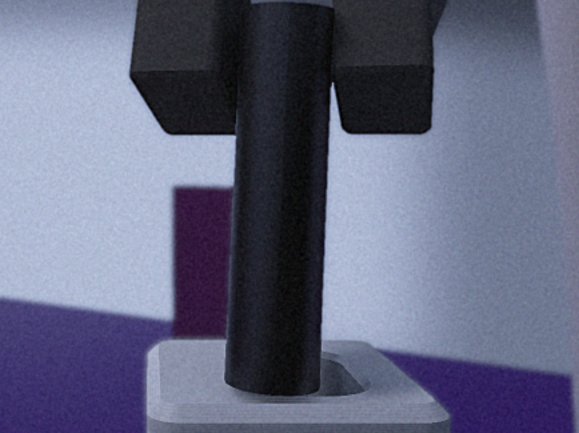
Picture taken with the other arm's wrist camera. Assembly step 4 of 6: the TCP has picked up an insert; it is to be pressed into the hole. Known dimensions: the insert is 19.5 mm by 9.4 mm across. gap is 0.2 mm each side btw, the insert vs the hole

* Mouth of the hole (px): (307, 370)
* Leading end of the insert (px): (270, 371)
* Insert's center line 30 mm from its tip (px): (282, 85)
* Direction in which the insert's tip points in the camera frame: [-0.05, 1.00, -0.06]
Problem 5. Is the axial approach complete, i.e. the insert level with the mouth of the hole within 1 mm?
Yes
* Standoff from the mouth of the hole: 0.6 mm
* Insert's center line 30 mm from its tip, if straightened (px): (268, 85)
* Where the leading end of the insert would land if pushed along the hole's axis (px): (270, 376)
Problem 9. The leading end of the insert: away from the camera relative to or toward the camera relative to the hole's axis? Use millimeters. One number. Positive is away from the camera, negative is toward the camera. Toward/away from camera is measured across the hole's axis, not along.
-3.5
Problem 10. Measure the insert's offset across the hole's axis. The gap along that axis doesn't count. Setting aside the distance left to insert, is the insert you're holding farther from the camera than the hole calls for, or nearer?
Nearer
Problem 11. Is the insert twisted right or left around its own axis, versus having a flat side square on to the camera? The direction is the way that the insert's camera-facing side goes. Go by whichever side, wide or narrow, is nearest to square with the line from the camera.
Right
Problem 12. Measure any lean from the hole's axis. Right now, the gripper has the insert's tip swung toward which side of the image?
Left
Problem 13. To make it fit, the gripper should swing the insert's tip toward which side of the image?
Right
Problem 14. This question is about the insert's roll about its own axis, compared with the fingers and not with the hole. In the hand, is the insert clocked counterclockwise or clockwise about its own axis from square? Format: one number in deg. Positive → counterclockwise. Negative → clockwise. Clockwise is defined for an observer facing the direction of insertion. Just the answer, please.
+10
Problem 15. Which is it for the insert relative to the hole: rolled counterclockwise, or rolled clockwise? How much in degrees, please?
Clockwise, 6 degrees
